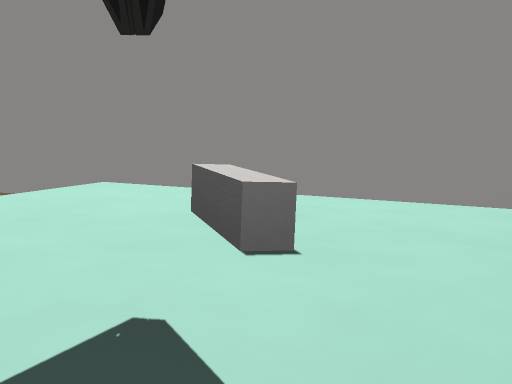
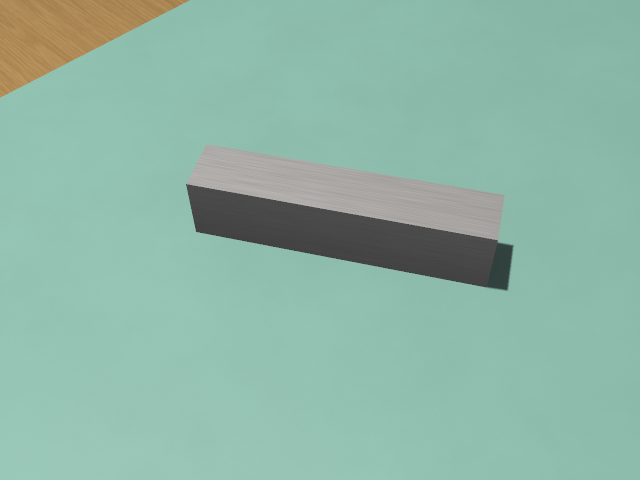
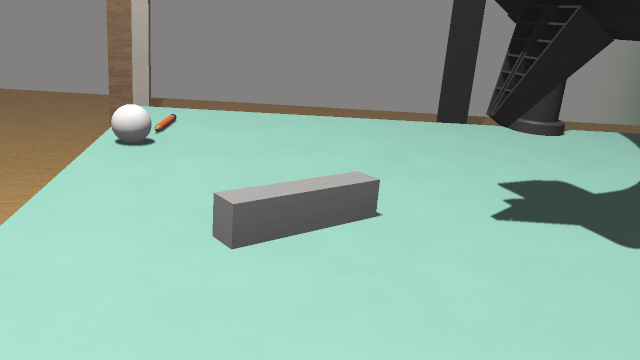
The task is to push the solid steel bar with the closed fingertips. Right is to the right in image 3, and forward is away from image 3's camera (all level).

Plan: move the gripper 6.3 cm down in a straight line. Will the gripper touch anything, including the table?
No.
